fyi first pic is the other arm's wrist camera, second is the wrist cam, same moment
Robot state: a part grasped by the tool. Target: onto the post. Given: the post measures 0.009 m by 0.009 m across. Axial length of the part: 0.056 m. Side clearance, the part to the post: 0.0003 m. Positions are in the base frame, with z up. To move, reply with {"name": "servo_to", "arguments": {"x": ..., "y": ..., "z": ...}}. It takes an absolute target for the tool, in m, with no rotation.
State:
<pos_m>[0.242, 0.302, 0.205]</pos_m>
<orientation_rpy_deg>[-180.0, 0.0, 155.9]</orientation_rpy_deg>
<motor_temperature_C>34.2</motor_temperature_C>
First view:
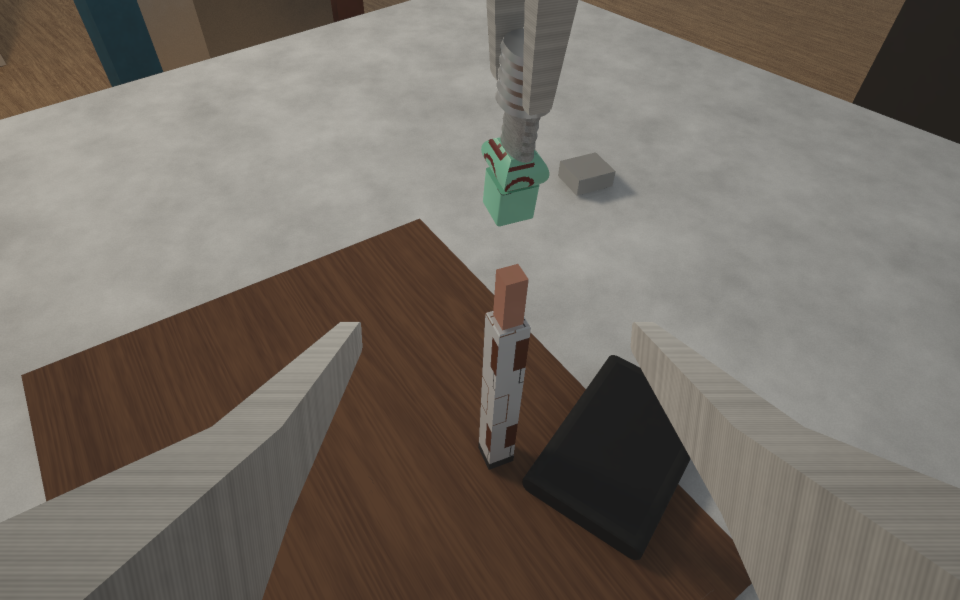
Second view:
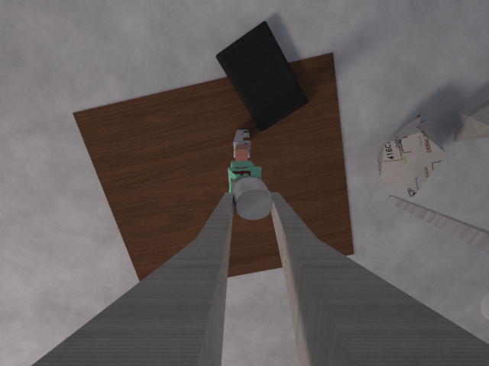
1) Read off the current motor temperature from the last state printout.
34.2 C
